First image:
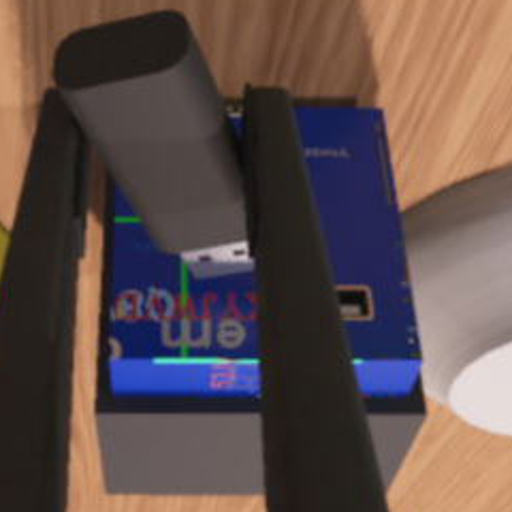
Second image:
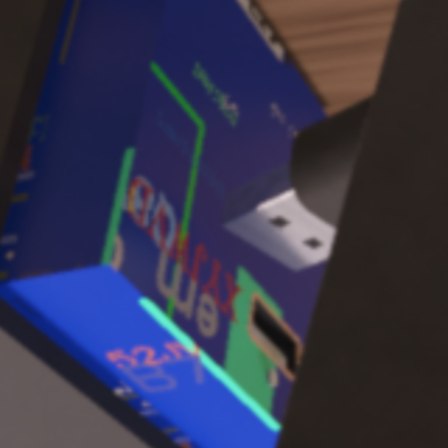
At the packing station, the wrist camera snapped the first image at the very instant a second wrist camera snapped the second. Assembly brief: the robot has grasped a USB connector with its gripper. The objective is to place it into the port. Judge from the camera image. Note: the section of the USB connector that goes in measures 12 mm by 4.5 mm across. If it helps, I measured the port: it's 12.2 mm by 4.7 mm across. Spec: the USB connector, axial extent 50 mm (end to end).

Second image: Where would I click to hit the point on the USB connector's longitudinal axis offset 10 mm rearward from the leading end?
(328, 201)
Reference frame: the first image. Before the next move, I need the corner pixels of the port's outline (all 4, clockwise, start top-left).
(288, 289), (366, 289), (370, 316), (290, 316)
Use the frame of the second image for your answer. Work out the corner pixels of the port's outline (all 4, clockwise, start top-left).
(254, 295), (298, 344), (295, 379), (249, 332)
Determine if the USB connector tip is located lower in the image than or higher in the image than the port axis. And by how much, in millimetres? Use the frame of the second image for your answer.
12.2 mm higher
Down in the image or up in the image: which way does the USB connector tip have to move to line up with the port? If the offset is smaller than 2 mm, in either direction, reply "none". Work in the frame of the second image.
Down
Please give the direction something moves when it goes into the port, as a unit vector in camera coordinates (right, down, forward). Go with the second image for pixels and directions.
[-0.95, 0.19, 0.25]
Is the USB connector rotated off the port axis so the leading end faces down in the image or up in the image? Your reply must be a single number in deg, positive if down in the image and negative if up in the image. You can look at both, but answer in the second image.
10.5
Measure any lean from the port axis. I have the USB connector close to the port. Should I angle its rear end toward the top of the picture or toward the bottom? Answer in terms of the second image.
Bottom
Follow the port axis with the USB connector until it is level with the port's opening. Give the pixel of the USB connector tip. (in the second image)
(220, 239)
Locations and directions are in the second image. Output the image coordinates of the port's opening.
(275, 338)
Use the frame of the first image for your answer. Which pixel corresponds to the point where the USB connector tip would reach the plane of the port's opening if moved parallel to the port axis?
(230, 277)
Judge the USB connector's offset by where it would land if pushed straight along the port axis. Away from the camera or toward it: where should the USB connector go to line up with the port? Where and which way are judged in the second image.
Away from it
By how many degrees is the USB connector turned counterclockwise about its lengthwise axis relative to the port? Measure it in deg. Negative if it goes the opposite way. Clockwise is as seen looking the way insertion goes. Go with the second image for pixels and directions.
0.3
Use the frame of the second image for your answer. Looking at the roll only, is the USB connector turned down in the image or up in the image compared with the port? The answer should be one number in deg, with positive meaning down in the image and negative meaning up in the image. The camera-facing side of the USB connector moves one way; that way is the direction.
0.3
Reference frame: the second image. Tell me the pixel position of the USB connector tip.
(260, 232)
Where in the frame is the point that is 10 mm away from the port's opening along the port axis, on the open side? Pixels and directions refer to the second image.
(353, 325)
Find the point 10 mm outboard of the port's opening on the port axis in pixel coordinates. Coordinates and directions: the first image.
(337, 270)
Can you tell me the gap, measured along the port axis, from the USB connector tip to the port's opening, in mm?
5.0
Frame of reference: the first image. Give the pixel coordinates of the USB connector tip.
(231, 261)
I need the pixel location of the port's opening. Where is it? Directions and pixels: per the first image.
(329, 302)
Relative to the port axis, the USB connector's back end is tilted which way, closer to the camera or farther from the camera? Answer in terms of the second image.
Closer
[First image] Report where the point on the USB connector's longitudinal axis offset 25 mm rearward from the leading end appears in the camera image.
(183, 170)
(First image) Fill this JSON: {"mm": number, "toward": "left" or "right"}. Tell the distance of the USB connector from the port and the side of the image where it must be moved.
{"mm": 15.9, "toward": "right"}
